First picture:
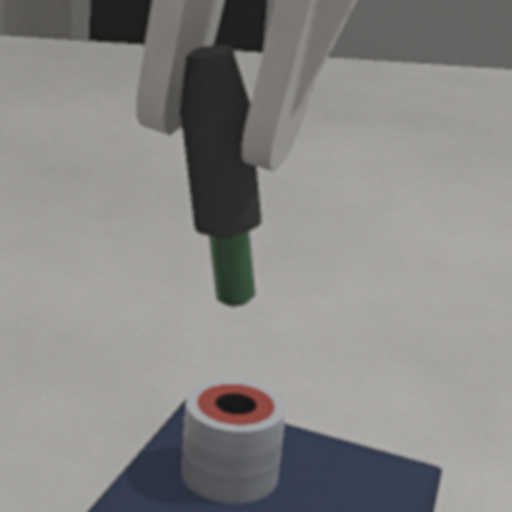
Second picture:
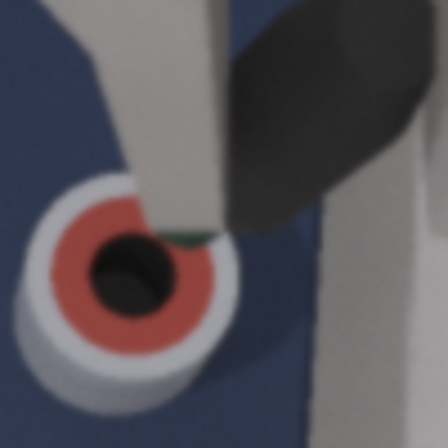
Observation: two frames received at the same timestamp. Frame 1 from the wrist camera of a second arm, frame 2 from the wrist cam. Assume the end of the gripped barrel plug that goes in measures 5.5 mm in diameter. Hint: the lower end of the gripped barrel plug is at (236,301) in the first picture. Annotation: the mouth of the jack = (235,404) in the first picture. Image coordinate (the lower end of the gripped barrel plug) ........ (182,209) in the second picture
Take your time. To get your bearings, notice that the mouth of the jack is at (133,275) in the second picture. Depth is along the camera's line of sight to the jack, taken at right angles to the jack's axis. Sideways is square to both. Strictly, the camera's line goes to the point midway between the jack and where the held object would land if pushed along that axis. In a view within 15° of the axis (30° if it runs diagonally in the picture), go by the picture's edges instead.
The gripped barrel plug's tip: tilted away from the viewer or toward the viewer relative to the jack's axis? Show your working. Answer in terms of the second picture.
Tip at (182,209)
30 mm back along its center line: (366,54)
If it were straight, that would be at (259,47)
The difference has a component of 43.2 px away from the viewer
At about 18.65 px/mm, that's 43.2 / 18.65 = 2.3 mm
Its rear end leans asin(2.3 / 30) = 4° that way, so its tip points toward the viewer
So: toward
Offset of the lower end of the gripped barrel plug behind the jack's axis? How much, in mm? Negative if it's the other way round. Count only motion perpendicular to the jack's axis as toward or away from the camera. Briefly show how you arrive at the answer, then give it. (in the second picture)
The second picture: tip at (182,209), jack at (133,275)
The first picture: tip at (236,301), jack at (235,404)
Let g be the gap along the axis, d the offset away from the second picture's camera, and s the offset to the right in the second picture
s ≈ 1.1 mm
In the second picture it looks 4.8 mm out along the axis: 0.27 g + 0.96 d - 0.01 s = 4.8
In the first picture it looks 13.7 mm out along the axis: 0.85 g - 0.41 d + 0.33 s = 13.7
Solving: g = 15.9 mm, d = 0.5 mm
So: +0.5
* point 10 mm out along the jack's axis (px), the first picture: (241,341)
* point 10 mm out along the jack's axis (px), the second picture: (150,236)
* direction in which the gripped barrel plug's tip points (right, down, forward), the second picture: [-0.34, 0.26, 0.91]
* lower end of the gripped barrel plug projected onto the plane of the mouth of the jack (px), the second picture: (151,274)
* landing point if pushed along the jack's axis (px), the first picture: (227,402)
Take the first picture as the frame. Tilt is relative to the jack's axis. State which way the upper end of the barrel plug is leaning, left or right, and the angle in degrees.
Left, 10 degrees
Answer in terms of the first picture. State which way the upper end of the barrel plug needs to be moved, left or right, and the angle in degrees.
Right, 10 degrees
